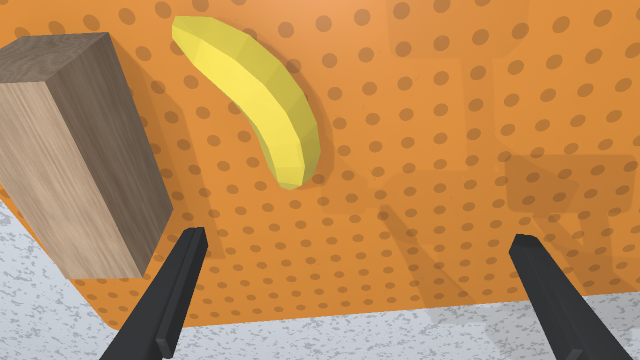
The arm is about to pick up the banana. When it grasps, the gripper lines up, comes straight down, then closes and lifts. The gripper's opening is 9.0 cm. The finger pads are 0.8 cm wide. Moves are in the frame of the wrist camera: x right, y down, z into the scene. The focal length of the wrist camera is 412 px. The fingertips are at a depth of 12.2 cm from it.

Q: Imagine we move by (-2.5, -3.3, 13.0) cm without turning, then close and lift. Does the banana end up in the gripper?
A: Yes

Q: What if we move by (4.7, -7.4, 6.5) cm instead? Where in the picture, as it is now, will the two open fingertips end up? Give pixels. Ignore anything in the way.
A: (349, 53) and (548, 56)

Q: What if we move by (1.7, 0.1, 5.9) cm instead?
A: (282, 220) and (487, 224)

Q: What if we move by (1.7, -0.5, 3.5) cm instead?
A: (277, 210) and (514, 215)

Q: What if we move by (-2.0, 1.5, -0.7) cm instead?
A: (127, 293) and (449, 301)

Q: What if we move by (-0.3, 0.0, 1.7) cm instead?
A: (211, 229) and (479, 234)

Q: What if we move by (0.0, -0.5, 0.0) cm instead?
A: (206, 219) and (511, 226)
